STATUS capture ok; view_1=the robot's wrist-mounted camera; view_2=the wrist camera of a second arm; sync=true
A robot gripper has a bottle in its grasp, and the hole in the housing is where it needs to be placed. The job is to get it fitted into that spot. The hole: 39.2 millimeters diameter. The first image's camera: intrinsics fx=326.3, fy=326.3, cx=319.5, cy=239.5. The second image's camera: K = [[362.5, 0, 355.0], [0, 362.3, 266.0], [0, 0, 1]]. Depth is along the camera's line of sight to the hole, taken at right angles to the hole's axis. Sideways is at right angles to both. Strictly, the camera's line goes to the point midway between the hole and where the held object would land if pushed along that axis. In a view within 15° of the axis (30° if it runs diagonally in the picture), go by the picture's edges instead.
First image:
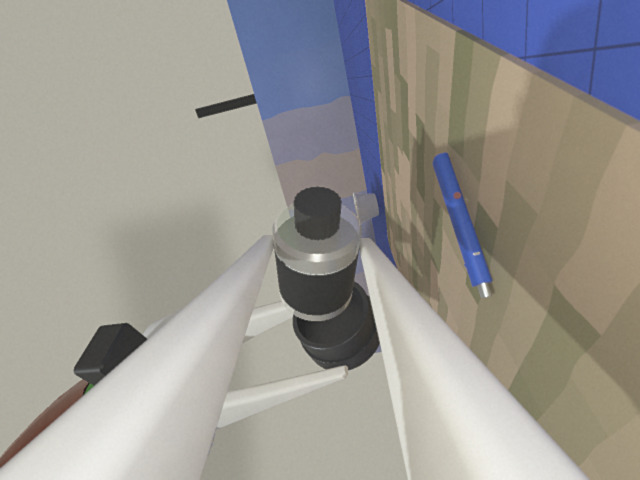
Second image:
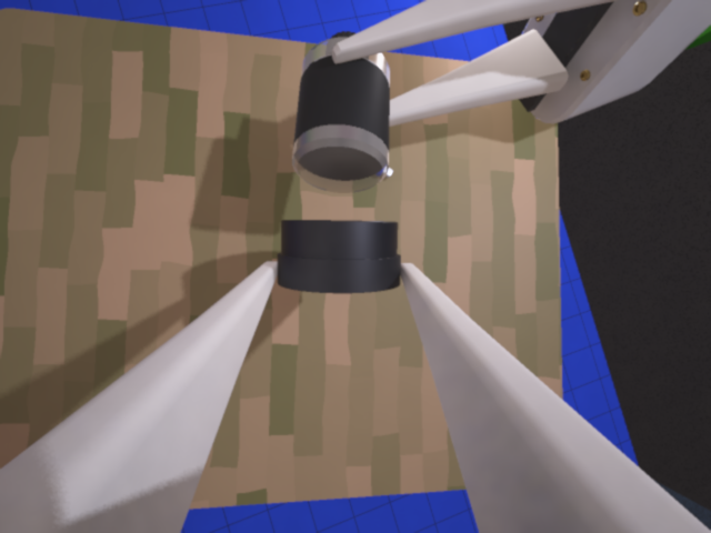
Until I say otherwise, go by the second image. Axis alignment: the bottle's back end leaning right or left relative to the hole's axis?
right

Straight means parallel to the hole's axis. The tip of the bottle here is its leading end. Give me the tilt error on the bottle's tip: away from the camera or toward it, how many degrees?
Toward the camera, 23°

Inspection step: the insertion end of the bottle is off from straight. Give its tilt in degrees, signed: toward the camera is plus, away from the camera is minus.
23°
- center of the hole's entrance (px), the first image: (329, 310)
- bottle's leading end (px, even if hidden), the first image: (315, 291)
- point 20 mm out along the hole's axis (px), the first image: (315, 289)
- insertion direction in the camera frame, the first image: [0.37, 0.67, 0.64]
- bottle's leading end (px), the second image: (340, 172)
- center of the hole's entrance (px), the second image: (340, 221)
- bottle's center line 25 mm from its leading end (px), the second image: (343, 117)
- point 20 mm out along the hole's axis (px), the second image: (340, 168)
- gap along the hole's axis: 18.4 mm
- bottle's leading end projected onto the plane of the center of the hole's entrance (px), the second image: (339, 221)
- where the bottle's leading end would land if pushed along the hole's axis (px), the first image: (328, 310)

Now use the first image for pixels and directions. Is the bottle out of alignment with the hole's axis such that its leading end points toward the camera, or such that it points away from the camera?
away

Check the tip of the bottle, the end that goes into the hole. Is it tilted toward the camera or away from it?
Away from it
